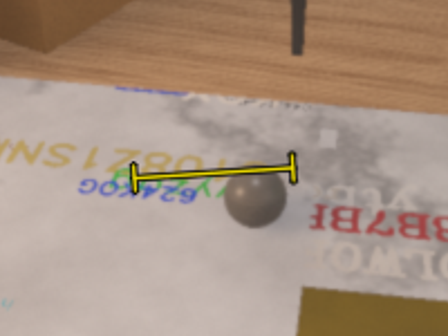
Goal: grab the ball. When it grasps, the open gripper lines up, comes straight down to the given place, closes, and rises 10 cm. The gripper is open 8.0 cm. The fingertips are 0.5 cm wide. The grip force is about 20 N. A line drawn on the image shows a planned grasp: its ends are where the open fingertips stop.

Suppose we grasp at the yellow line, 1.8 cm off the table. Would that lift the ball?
No
